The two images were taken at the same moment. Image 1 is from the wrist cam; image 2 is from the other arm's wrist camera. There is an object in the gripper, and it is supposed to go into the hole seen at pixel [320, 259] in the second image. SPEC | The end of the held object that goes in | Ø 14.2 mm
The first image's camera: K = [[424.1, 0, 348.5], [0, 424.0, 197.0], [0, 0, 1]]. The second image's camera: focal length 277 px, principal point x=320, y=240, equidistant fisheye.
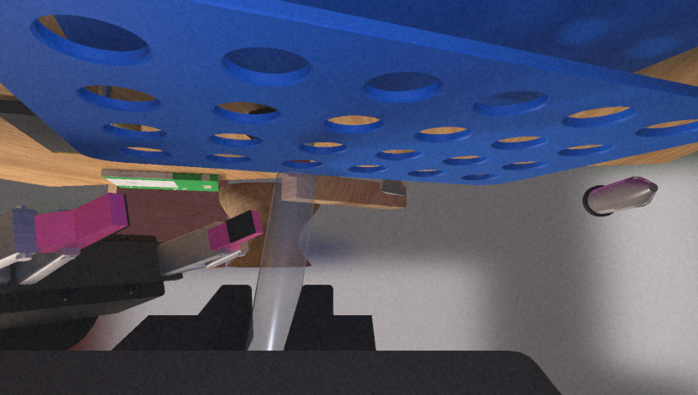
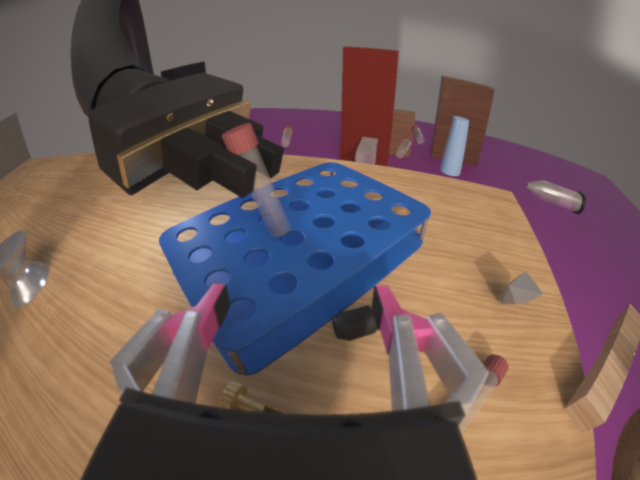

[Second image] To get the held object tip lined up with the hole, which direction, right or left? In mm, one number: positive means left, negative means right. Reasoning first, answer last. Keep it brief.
Tip at x=280, y=231, hole at x=320, y=259
Gap along the axis ≈ 10.9 mm
Pushed straight in, it lands at x=282, y=243
Its miss has a component of 37.4 px left
Scale that way ≈ 1.49 px/mm
Offset = 37.4 / 1.49 = 25.1 mm
So: -25.1
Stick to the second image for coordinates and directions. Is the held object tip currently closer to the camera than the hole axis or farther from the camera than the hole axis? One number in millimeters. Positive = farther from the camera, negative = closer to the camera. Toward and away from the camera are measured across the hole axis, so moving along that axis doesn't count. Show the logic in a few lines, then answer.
The second image: tip at x=280, y=231, hole at x=320, y=259
The first image: tip at x=296, y=177, hole at x=302, y=164
Let g be the gap along the axis, d the offset away from the second image's camera, and s the offset to the right in the second image
s ≈ -25.0 mm
In the second image it looks 18.8 mm out along the axis: 0.72 g + 0.69 d + 0.07 s = 18.8
In the first image it looks 4.5 mm out along the axis: 0.98 g - 0.13 d + 0.15 s = 4.5
Solving: g = 10.9 mm, d = 18.4 mm
So: 18.4
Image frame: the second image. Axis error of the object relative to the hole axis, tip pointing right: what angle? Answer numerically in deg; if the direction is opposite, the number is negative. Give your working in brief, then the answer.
Tip at x=280, y=231
50 mm back along its center line: x=251, y=164
If it were straight, that would be at x=273, y=162
The difference has a component of 23.5 px left
At about 1.71 px/mm, that's 23.5 / 1.71 = 13.7 mm
Its tail end leans asin(13.7 / 50) = 16° that way, so its tip points right
So: 16
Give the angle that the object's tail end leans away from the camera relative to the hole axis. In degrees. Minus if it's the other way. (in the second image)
4
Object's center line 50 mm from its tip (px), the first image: x=273, y=326
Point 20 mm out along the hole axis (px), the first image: x=301, y=211
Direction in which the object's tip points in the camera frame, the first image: [0.09, -0.92, 0.38]
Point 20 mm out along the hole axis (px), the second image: x=320, y=235
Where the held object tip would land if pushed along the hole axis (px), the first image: x=297, y=146
